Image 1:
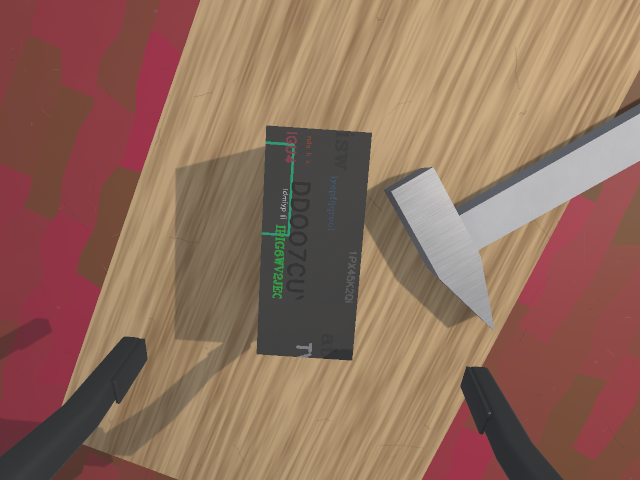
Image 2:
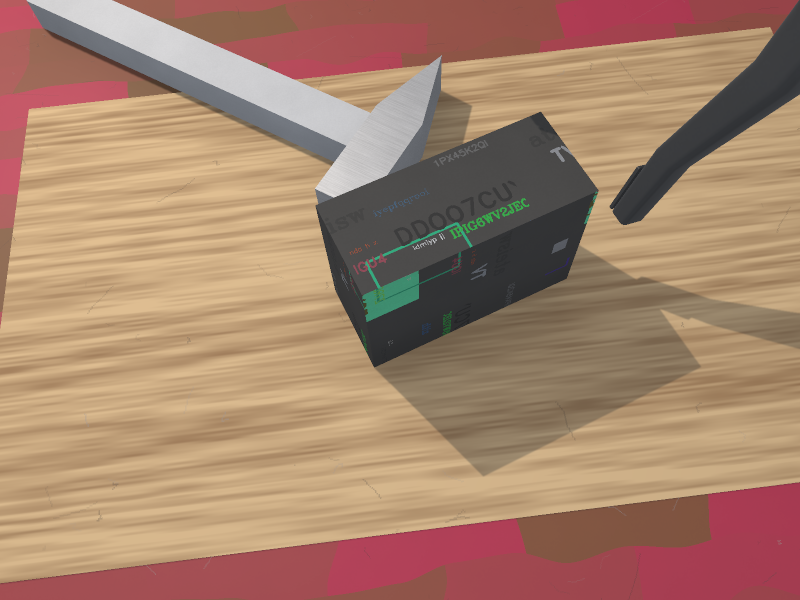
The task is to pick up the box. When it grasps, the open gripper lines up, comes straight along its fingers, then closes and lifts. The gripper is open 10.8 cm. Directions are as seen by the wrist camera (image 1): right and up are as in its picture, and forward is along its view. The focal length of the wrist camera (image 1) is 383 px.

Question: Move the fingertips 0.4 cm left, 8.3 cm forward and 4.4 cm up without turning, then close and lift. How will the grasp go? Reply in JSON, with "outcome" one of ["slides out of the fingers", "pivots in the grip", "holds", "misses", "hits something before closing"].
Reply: {"outcome": "holds"}
